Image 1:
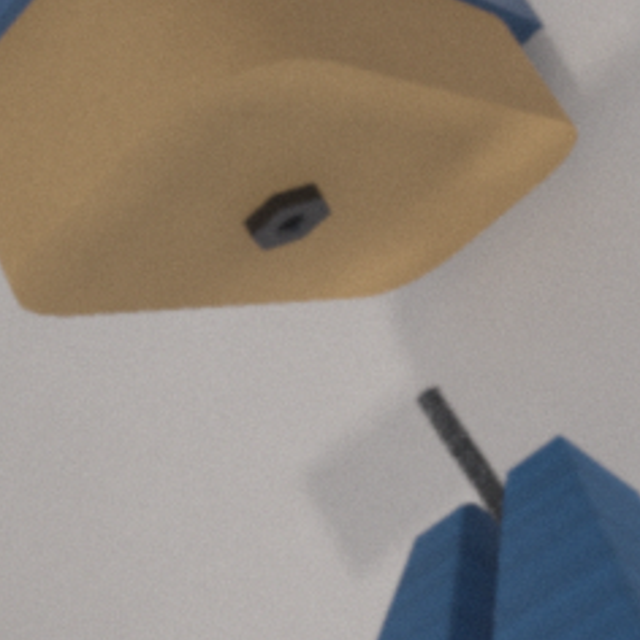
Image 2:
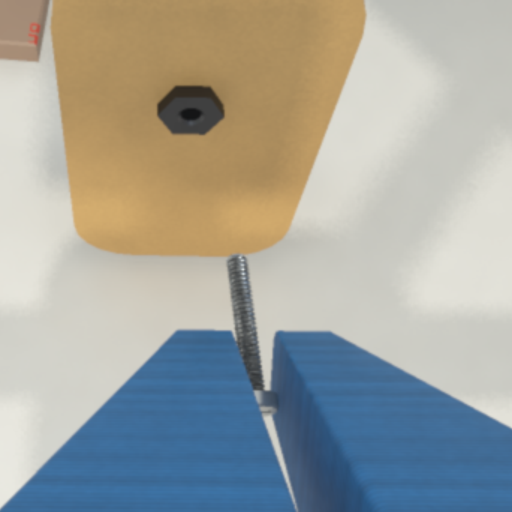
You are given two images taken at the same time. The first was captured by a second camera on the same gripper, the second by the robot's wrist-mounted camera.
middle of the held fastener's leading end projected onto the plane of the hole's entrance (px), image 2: (229, 107)
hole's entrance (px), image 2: (190, 116)
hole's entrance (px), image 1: (292, 225)
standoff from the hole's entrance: 25.4 mm
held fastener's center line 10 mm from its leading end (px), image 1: (481, 474)
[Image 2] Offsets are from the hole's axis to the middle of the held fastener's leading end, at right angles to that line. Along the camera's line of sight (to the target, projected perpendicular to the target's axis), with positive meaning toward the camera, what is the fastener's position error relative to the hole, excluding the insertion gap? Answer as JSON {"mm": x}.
{"mm": 1.7}
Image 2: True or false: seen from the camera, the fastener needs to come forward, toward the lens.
False
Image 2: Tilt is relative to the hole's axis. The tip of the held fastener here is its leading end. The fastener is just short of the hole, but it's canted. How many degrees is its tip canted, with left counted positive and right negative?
+4°
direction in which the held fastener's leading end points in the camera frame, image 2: [-0.07, -0.90, 0.42]
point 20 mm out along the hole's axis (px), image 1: (376, 375)
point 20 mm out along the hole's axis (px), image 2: (193, 231)
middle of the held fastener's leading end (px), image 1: (425, 392)
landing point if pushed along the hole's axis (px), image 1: (312, 193)
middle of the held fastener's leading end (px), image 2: (236, 257)
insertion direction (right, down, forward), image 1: [-0.52, -0.79, 0.33]
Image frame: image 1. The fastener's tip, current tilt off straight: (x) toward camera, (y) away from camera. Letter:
y
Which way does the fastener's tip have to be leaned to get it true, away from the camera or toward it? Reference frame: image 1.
Toward
